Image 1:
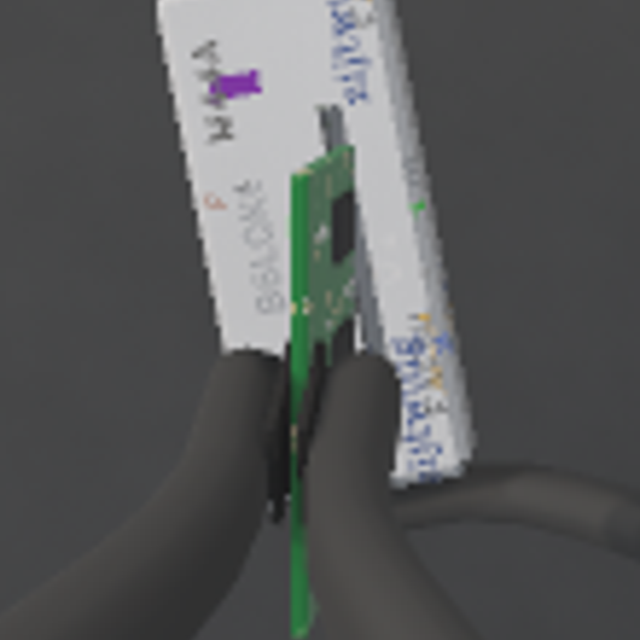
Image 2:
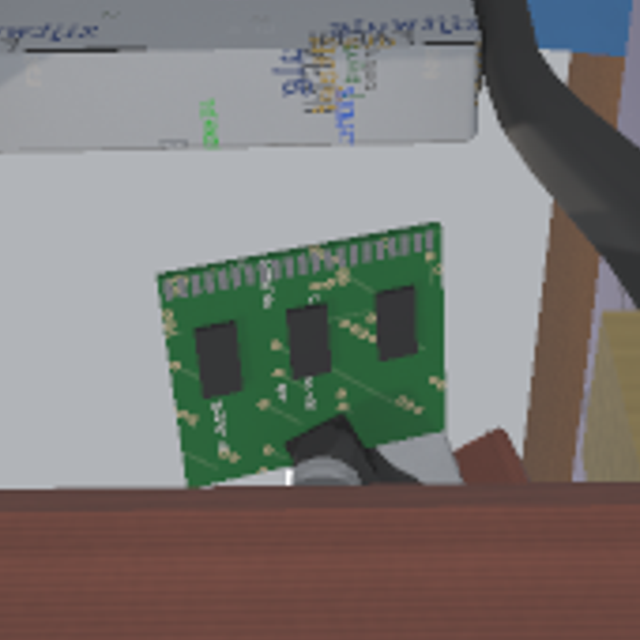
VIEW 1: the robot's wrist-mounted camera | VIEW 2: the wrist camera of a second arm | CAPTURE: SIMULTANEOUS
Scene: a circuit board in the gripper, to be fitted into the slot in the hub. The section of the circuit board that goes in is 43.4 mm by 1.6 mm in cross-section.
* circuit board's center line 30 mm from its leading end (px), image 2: x=314, y=400
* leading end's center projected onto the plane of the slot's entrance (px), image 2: x=297, y=115
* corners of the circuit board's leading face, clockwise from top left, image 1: x=341, y=146, x=355, y=146, x=352, y=507, x=339, y=507
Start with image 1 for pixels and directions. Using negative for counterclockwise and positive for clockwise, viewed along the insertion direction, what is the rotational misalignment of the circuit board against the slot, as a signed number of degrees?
+11°
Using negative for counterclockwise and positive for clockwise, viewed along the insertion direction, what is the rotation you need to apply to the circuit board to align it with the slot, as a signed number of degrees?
-11°
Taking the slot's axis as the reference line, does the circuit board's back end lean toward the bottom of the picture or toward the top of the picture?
down
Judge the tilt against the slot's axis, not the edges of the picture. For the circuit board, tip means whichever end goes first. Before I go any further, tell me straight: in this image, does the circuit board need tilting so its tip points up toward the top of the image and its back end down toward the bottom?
No
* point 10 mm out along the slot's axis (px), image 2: x=273, y=174
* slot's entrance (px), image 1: x=361, y=276
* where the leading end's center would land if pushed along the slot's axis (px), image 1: x=368, y=304
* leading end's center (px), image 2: x=302, y=249
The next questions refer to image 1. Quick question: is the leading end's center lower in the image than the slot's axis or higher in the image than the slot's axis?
lower
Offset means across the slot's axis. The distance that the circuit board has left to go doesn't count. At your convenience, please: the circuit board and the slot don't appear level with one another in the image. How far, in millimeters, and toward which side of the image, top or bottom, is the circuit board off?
Toward the bottom, 4 mm
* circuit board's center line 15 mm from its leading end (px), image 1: x=332, y=354
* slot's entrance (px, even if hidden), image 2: x=270, y=115
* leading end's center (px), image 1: x=347, y=330
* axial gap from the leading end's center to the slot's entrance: 23 mm
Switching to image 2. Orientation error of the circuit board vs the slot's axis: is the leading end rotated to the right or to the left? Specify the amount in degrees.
left, 2°
